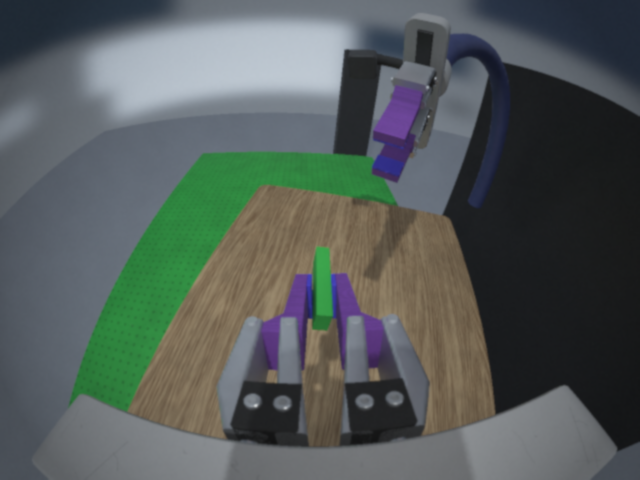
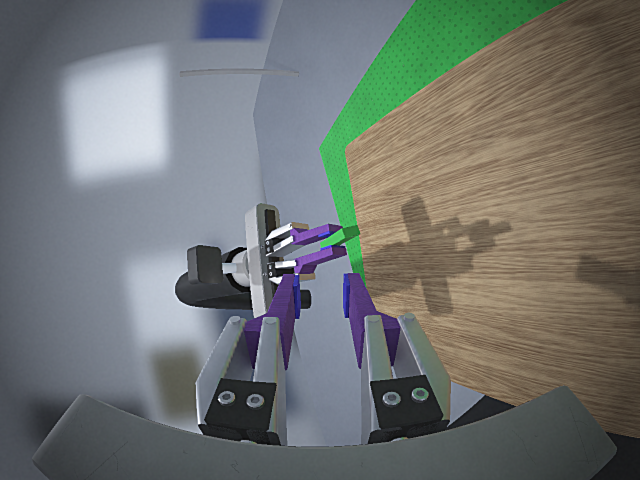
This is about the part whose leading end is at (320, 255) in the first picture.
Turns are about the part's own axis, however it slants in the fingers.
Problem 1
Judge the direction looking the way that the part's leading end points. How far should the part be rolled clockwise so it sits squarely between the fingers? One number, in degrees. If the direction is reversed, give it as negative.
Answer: -10
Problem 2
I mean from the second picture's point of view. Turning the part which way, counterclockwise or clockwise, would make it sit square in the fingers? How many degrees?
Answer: clockwise, 10°
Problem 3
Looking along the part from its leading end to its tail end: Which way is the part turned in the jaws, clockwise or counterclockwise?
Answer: counterclockwise
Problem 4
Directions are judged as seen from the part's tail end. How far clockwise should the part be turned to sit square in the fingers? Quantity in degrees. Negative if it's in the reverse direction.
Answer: -10
